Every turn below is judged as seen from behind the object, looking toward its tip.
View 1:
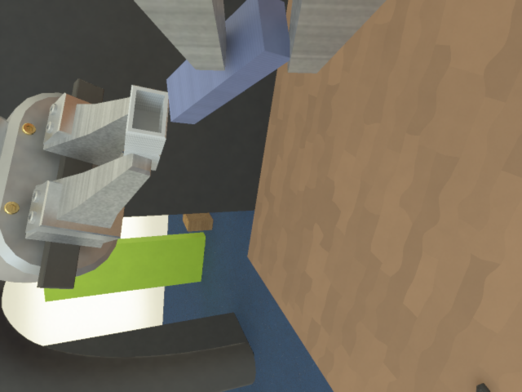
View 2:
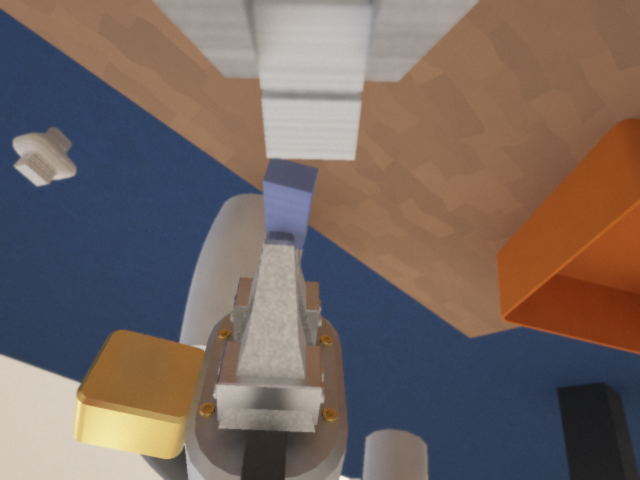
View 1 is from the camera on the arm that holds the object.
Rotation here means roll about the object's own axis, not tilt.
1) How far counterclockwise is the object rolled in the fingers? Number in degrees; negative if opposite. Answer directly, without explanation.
11
